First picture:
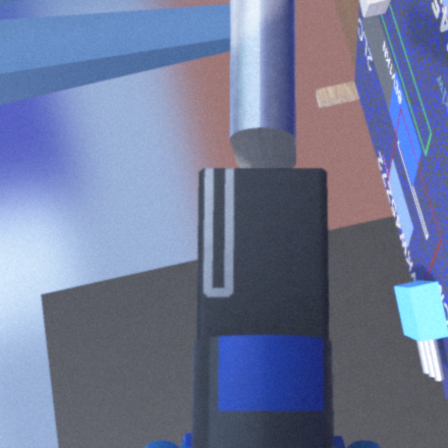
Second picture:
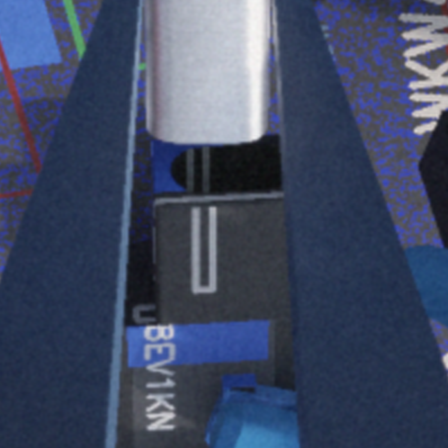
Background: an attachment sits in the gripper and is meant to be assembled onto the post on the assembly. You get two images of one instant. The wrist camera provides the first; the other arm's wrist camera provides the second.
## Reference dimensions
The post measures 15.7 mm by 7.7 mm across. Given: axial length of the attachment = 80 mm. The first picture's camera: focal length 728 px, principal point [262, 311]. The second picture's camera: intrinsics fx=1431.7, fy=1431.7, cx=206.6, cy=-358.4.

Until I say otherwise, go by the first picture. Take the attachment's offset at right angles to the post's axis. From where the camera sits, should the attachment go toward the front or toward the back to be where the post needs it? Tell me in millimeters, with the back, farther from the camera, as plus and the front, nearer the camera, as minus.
+4 mm
